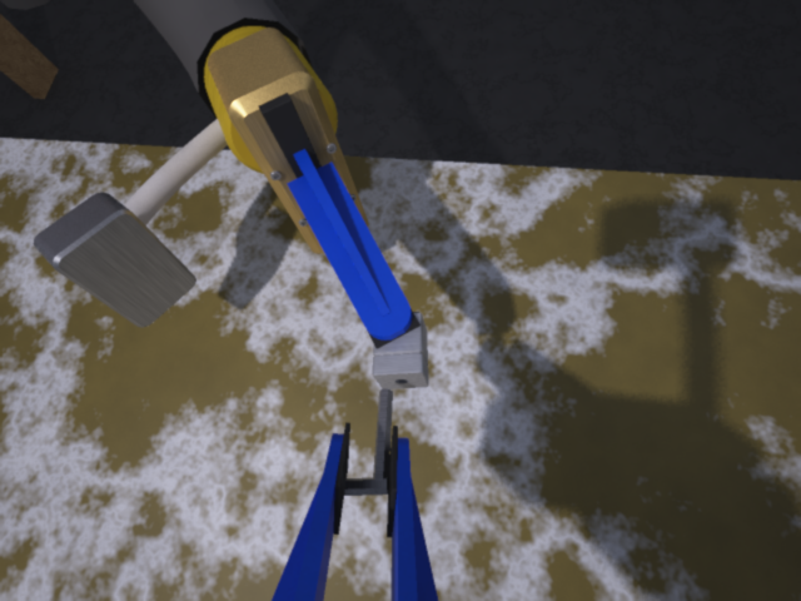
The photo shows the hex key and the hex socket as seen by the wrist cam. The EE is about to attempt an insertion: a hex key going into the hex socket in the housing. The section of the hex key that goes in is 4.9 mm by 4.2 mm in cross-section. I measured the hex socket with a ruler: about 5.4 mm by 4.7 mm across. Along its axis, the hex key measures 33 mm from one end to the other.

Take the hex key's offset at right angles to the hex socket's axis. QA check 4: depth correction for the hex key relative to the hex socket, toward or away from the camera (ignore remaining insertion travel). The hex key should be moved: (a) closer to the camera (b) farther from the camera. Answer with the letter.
b

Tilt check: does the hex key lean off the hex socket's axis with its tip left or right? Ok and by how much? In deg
2° right

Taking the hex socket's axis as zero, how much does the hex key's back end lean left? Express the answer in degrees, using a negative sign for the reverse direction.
2

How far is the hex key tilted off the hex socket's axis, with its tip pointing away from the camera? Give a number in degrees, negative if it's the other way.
11

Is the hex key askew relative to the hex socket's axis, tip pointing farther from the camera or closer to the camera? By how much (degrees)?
11° farther

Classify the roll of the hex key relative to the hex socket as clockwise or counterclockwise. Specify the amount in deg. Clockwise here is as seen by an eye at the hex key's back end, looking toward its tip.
Can't tell exactly from this view: somewhere between 11° clockwise and 30° counterclockwise. I'd look again from closer, or from another side.
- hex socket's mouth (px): (401, 381)
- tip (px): (386, 391)
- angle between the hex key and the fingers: 25°
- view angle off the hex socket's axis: 72°
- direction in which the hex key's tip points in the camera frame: [0.03, -0.75, 0.66]
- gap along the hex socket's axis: 5.5 mm
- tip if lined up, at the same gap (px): (401, 396)
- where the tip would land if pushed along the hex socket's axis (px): (386, 375)
